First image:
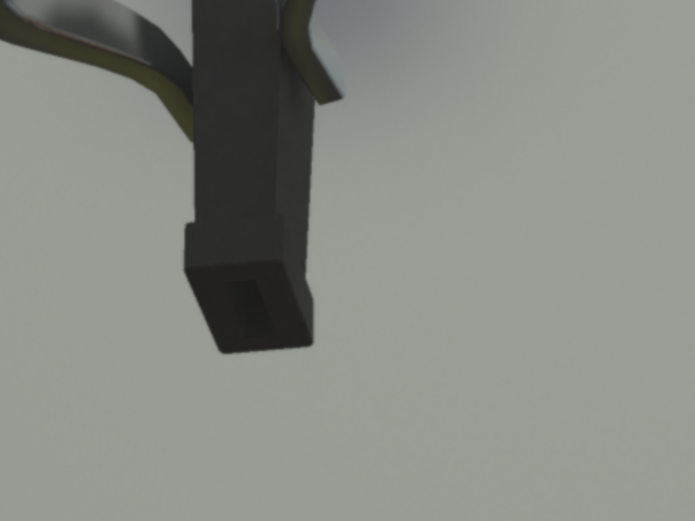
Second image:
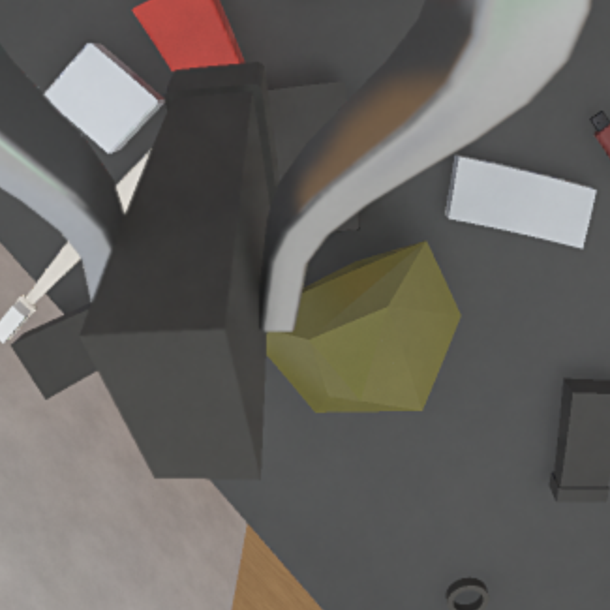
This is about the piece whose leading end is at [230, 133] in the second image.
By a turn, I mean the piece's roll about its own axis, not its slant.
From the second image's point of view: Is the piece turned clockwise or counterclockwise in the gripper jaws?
counterclockwise
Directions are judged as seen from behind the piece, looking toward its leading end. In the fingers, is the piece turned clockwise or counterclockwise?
counterclockwise
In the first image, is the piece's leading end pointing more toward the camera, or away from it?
toward
